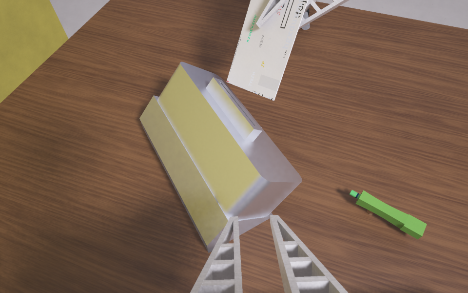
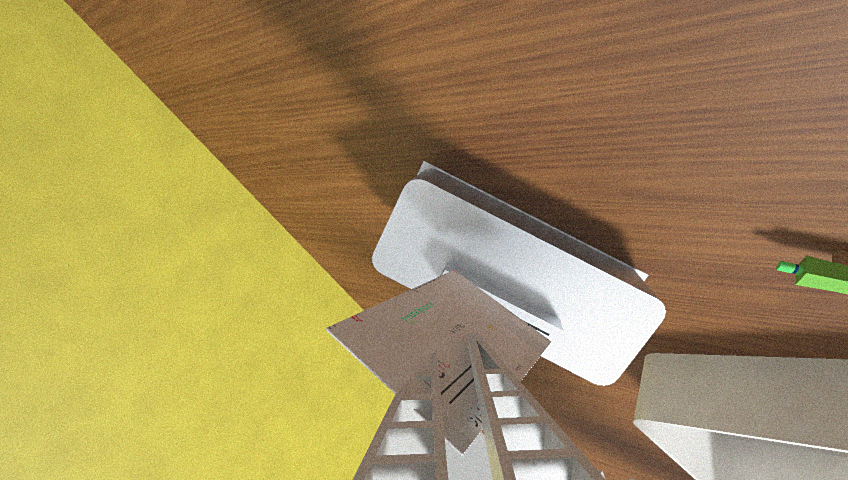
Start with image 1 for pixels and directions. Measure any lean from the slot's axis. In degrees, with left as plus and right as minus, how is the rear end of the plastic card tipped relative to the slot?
+20°

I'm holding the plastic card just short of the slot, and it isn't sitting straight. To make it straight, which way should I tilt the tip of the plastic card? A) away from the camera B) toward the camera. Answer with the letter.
A

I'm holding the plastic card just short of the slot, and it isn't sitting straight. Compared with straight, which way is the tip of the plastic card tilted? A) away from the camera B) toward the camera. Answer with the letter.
B

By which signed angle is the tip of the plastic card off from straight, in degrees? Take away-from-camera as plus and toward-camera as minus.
-11°

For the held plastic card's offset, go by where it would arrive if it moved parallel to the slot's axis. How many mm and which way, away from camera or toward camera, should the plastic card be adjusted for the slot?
7.5 mm toward the camera.

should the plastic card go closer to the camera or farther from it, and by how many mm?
closer to the camera, 7.5 mm

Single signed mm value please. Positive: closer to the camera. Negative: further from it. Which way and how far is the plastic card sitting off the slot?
-7.5

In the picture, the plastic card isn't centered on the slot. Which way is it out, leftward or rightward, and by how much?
Rightward, 2.0 mm

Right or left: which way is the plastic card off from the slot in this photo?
It's off to the right.

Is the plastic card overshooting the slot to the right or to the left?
right
